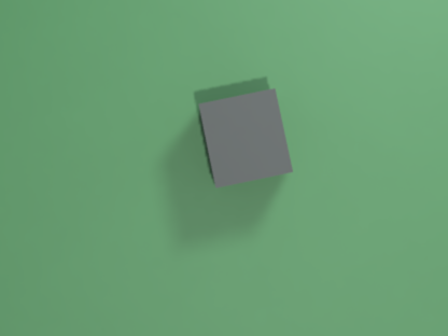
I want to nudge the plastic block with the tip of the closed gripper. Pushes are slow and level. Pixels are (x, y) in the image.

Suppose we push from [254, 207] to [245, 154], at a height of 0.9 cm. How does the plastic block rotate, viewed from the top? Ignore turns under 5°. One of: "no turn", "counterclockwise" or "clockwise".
no turn
